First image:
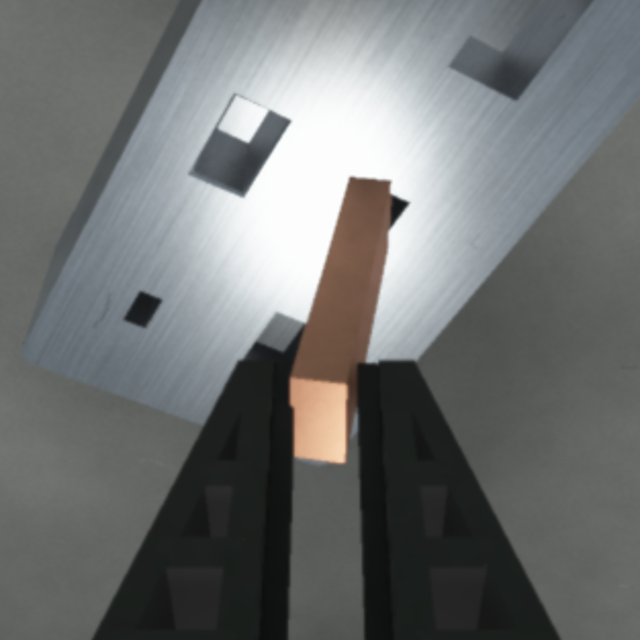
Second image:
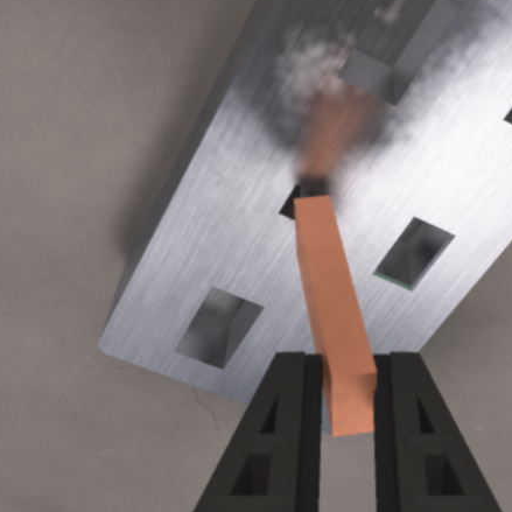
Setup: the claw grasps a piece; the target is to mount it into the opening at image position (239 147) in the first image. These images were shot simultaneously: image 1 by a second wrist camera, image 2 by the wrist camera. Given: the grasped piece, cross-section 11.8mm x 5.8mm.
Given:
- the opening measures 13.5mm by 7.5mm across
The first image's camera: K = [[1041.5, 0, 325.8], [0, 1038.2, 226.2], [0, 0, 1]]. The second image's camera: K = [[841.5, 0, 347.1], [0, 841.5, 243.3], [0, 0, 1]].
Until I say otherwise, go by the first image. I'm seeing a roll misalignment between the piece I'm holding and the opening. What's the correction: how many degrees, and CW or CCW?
29° CW

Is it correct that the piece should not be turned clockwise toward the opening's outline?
No

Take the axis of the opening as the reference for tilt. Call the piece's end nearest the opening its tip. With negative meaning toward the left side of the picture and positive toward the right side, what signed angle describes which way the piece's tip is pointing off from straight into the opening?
+10°

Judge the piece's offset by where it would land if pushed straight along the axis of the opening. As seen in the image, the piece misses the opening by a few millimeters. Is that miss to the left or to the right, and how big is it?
To the right, 17.6 mm

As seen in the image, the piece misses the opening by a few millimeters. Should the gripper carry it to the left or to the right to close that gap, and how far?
To the left, 17.6 mm

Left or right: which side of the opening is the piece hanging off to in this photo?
right

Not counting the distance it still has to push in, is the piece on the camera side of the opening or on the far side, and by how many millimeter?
On the far side, 8.0 mm.
